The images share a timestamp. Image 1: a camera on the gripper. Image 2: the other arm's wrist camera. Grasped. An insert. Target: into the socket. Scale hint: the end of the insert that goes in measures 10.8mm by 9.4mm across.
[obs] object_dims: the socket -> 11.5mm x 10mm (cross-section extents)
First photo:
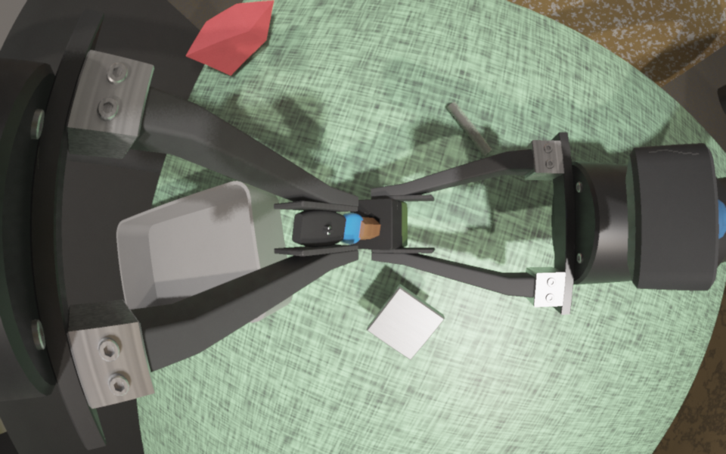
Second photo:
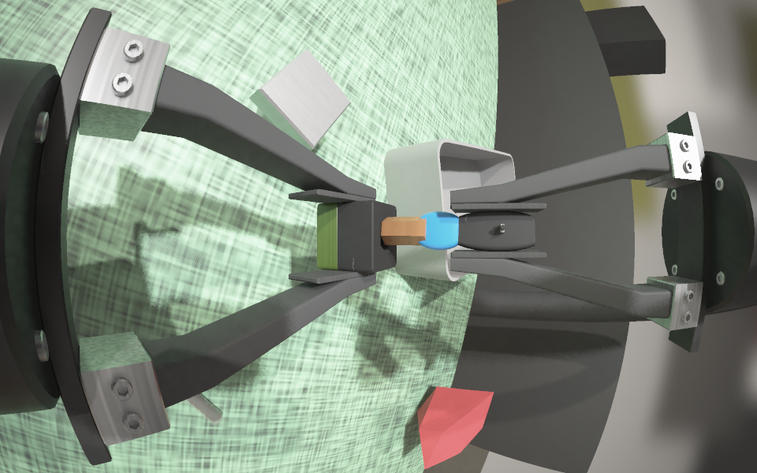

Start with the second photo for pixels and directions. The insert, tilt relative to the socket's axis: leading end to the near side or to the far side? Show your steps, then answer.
If it were straight, the insert would be seen about 67° from end-on
It's seen about 70° from end-on
Its rear end leans 70 - 67 = 3° to the far side, so its leading end points to the near side
Answer: near side

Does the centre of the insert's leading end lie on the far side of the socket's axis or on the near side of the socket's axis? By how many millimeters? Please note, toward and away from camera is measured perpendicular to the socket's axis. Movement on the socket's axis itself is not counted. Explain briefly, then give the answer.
The second photo: leading end at (385, 230), socket at (385, 236)
The first photo: leading end at (372, 228), socket at (370, 224)
Let g be the gap along the axis, d the offset away from the second photo's camera, and s the offset downward in the second photo
s ≈ -2.2 mm
In the second photo it looks -0.2 mm out along the axis: 0.92 g + 0.38 d = -0.2
In the first photo it looks -1.1 mm out along the axis: 0.45 g + 0.89 d + 0.04 s = -1.1
Solving: g = 0.3 mm, d = -1.3 mm
Answer: near side, 1.3 mm

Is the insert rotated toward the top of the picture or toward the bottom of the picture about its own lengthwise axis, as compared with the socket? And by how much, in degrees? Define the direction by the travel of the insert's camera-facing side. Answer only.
up, 10°

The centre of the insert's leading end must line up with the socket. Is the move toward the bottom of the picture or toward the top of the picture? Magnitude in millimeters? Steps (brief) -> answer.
Leading end at (385, 230), socket at (385, 236)
Gap along the axis ≈ 0.3 mm
Pushed straight in, it lands at (384, 230)
Its miss has a component of 5.6 px toward the top of the picture
Scale that way ≈ 2.6 px/mm
Offset = 5.6 / 2.6 = 2.2 mm
Answer: down, 2.2 mm

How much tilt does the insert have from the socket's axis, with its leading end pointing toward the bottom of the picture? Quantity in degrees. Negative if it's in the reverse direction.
0
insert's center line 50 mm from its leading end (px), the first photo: (306, 228)
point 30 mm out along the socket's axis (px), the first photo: (338, 223)
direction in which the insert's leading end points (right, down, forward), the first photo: [0.50, 0.01, 0.87]
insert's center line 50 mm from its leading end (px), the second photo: (520, 231)
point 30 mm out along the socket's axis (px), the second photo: (463, 236)
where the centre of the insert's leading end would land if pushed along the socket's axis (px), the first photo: (372, 228)
